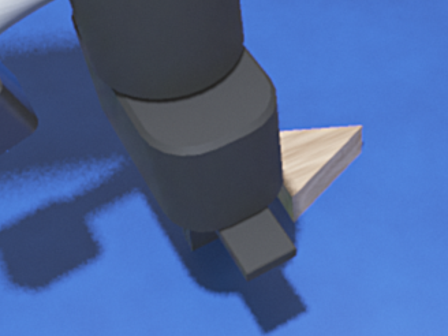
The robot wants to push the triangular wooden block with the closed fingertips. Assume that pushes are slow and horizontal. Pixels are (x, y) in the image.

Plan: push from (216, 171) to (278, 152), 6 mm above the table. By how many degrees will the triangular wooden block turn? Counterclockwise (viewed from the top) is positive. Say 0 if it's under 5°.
-36
